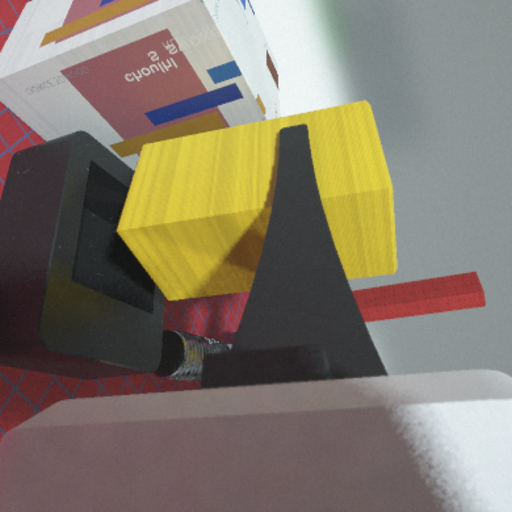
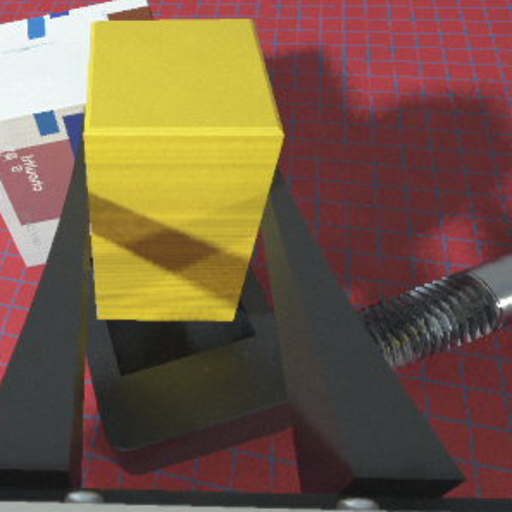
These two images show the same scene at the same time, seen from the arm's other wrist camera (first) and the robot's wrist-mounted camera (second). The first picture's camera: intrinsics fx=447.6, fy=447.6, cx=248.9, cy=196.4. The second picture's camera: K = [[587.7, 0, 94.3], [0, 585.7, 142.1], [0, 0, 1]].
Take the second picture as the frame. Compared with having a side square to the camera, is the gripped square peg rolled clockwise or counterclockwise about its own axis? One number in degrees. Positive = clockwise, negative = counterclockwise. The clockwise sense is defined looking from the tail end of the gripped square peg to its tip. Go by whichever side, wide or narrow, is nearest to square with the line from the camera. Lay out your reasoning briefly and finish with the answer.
Across its tip, its midline runs from (102, 264) to (220, 264)
Square to the camera, that would run from (103, 258) to (220, 270)
So it's rolled about 7° counterclockwise
Answer: -7
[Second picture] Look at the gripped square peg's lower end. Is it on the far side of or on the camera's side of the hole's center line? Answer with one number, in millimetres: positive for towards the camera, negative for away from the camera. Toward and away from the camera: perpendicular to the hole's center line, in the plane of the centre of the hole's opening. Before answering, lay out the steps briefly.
The second picture: tip at (161, 264), hole at (167, 294)
The first picture: tip at (152, 223), hole at (123, 240)
Let g be the gap along the axis, d the offset away from the second picture's camera, and s the offset to the right in the second picture
s ≈ -0.3 mm
In the second picture it looks 9.4 mm out along the axis: 0.47 g + 0.88 d = 9.4
In the first picture it looks 11.2 mm out along the axis: 0.82 g + 0.36 d + 0.44 s = 11.2
Solving: g = 11.9 mm, d = 4.3 mm
Answer: -4.3
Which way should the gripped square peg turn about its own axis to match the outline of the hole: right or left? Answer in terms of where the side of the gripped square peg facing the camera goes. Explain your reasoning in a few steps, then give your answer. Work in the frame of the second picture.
Across its tip, its midline runs from (102, 264) to (220, 264)
Matched to the hole, that would run from (104, 277) to (216, 251)
So it's rolled about 15° left
Answer: right
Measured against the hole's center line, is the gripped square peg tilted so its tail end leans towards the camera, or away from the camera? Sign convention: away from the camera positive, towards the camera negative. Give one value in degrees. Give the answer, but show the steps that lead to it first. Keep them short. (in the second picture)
If it were straight, the gripped square peg would be seen about 31° from end-on
It's seen about 32° from end-on
Its tail end leans 32 - 31 = 1° away from the camera, so its tip points towards the camera
Answer: 1
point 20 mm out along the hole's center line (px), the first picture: (171, 229)
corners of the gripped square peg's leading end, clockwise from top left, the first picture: (141, 150), (179, 217), (164, 296), (116, 231)
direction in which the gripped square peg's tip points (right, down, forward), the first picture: [-0.97, 0.16, 0.21]
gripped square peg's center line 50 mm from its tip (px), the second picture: (169, 159)
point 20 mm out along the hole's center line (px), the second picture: (162, 262)
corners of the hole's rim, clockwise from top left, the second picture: (89, 258), (206, 223), (257, 335), (120, 376)
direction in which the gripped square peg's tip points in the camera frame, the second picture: [0.04, 0.69, 0.72]
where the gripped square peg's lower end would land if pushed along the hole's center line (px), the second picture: (164, 282)
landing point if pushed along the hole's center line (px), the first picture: (125, 229)
